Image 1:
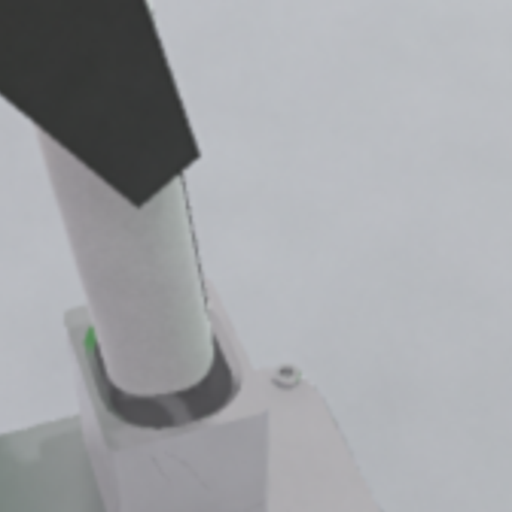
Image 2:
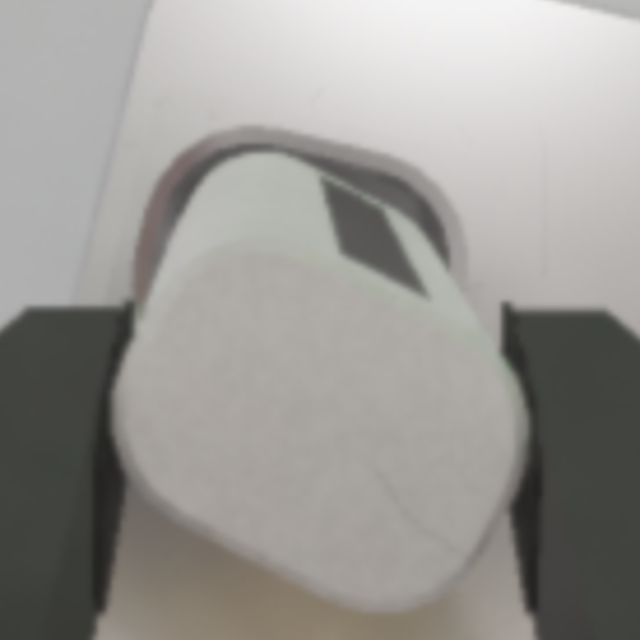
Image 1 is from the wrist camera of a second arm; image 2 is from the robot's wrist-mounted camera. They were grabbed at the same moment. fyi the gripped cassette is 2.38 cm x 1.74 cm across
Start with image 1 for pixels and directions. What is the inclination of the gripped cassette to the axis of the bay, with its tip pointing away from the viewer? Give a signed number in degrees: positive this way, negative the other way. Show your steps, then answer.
If it were straight, the gripped cassette would be seen about 44° from end-on
It's seen about 41° from end-on
Its tail end leans 44 - 41 = 3° toward the viewer, so its tip points away from the viewer
Answer: 3
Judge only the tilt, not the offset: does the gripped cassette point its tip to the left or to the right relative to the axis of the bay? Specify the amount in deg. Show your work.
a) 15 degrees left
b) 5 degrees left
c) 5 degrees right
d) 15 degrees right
Tip at (159, 339)
30 mm back along its center line: (127, 209)
If it were straight, that would be at (146, 199)
The difference has a component of 19.4 px to the left
At about 6.86 px/mm, that's 19.4 / 6.86 = 2.8 mm
Its tail end leans asin(2.8 / 30) = 5° that way, so its tip points to the right
Answer: c
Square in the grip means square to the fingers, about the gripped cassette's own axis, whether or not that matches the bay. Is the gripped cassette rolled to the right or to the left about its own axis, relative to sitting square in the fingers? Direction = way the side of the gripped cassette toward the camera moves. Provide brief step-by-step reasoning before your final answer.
Across its tip, its midline runs from (111, 345) to (206, 333)
Square in the fingers, that would run from (117, 361) to (200, 317)
So it's rolled about 27° to the left
Answer: left
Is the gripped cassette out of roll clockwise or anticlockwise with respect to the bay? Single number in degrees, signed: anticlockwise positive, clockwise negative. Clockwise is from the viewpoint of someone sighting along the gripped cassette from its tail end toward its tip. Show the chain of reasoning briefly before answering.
Across its tip, its midline runs from (111, 345) to (206, 333)
Matched to the bay, that would run from (113, 354) to (204, 324)
So it's rolled about 14° clockwise
Answer: -14
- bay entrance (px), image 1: (162, 358)
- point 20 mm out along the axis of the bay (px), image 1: (154, 271)
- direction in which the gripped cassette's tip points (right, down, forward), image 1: [0.14, 0.65, 0.75]
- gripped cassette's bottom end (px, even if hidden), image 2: (303, 273)
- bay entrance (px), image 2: (300, 268)
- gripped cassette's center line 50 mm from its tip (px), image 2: (315, 373)
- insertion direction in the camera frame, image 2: [-0.04, 0.20, 0.98]
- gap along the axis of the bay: 4.9 mm
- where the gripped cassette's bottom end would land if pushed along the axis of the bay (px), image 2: (302, 272)
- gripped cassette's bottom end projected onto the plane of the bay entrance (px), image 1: (161, 359)
